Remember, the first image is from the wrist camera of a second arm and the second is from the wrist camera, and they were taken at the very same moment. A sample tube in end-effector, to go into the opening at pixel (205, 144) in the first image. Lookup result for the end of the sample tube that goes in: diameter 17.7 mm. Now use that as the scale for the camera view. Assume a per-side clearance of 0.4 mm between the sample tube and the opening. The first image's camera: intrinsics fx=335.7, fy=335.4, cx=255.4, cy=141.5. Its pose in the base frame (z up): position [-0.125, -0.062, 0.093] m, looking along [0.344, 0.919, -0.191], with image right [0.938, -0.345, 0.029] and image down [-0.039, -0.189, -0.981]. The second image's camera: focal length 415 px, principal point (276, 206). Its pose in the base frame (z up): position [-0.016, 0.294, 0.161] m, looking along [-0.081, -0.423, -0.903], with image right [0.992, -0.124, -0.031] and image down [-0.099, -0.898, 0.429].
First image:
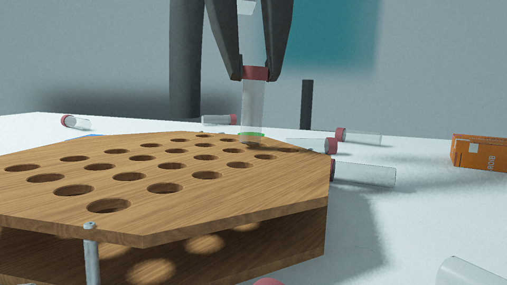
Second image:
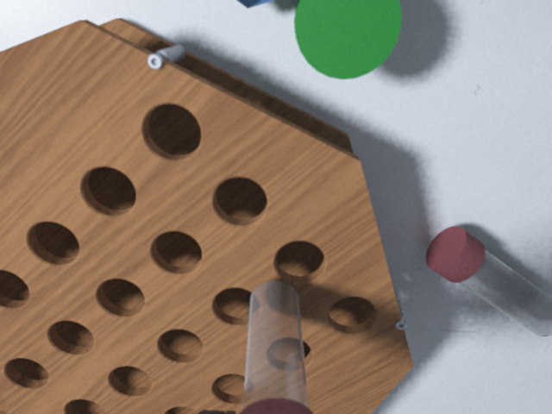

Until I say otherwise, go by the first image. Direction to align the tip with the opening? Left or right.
left
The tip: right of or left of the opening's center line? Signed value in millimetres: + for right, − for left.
37.6
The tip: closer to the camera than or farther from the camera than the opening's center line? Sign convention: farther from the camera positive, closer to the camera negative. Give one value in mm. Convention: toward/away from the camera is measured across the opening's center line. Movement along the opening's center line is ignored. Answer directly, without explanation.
-10.6
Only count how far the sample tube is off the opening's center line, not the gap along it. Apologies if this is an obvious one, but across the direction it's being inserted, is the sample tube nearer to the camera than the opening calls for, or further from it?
nearer
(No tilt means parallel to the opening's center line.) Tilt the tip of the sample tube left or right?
Right
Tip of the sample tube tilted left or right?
Left
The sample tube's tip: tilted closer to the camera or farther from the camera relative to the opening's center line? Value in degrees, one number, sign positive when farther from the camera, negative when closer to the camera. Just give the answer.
-1
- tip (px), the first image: (250, 143)
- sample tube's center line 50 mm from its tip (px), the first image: (254, 83)
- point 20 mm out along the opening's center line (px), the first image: (205, 121)
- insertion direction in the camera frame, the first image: [-0.03, 0.98, 0.19]
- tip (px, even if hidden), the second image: (274, 298)
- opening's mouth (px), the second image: (176, 253)
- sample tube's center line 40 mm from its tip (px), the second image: (275, 387)
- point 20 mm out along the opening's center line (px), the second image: (161, 287)
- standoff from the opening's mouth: 4.1 mm
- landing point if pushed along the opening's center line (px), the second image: (274, 291)
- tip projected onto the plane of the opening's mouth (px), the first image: (250, 147)
